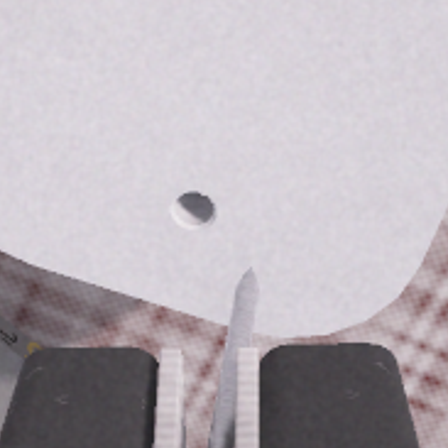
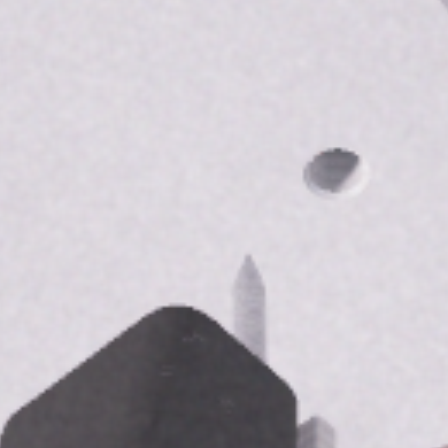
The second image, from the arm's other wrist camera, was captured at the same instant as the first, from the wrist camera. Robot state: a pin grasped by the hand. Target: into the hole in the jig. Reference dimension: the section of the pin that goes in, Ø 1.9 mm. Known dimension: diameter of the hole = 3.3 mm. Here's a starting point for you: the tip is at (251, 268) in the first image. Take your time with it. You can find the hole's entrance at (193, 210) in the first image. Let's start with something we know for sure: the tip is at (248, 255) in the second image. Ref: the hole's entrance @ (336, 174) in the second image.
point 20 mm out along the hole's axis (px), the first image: (163, 352)
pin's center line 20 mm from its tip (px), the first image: (223, 428)
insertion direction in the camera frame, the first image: [0.07, -0.55, 0.83]
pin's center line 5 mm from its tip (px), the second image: (249, 315)
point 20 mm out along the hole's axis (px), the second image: (350, 408)
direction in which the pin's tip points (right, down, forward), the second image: [-0.06, -0.66, 0.75]
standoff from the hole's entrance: 10.9 mm
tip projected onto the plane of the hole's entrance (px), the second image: (246, 133)
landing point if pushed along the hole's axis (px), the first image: (263, 194)
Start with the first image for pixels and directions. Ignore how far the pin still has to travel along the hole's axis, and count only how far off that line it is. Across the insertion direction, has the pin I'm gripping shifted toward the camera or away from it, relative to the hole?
It has shifted toward the camera.
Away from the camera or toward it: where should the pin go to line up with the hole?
Away from it
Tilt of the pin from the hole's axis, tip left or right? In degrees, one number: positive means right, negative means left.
0
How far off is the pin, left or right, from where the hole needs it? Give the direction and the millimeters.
5.5 mm right
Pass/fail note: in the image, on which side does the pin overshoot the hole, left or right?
Right
